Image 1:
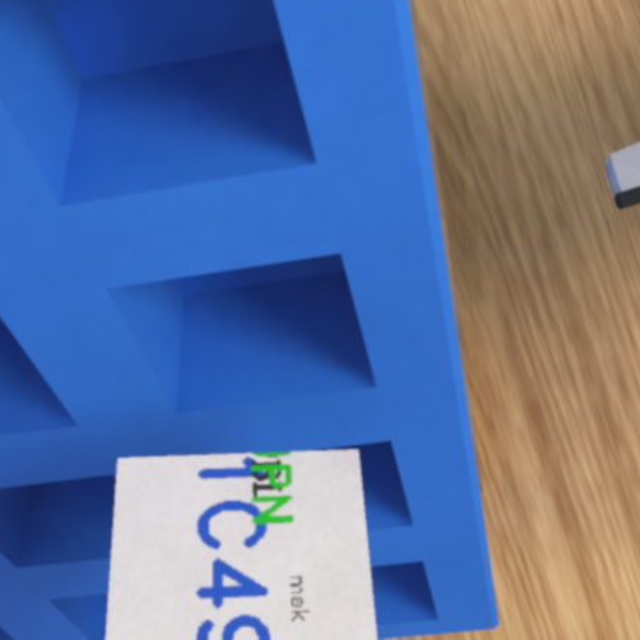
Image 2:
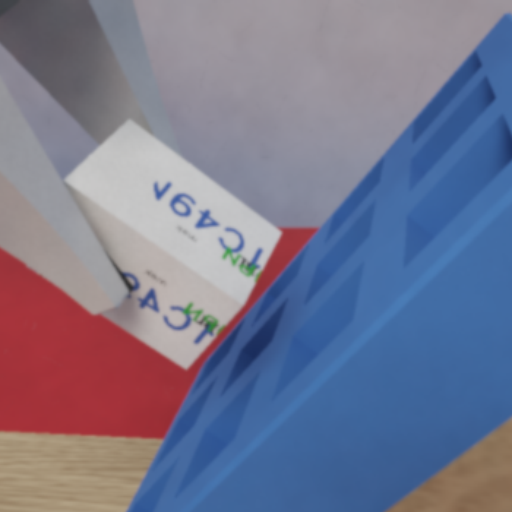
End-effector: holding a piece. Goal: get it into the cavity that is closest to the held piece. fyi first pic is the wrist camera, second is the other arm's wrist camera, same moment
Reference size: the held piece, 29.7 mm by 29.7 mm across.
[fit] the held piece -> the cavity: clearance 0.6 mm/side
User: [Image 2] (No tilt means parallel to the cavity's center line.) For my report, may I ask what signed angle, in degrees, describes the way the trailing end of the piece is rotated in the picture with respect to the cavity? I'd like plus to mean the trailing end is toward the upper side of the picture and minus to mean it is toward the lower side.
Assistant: -2°
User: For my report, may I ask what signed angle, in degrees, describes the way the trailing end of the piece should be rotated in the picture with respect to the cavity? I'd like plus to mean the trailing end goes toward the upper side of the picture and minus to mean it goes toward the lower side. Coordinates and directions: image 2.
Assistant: +2°
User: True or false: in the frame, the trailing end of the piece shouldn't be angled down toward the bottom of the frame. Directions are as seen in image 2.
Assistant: True
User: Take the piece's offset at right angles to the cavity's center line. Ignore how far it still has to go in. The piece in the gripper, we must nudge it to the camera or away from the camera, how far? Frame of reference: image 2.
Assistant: To the camera, 8.1 mm.
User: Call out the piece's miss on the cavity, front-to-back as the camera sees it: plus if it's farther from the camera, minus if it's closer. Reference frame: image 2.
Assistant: +8.1 mm
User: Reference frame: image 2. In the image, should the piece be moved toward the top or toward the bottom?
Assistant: Top
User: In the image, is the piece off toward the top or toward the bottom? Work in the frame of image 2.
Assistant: Bottom
